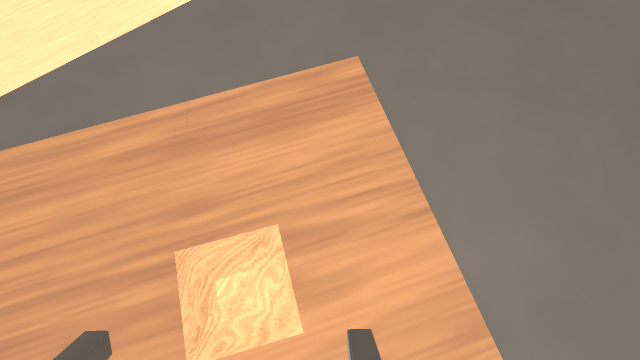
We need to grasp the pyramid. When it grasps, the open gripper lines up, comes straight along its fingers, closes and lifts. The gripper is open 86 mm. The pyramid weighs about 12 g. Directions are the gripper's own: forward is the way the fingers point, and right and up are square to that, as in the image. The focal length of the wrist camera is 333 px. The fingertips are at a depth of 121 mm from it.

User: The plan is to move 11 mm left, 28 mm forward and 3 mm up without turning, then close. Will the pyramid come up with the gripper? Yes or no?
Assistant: No
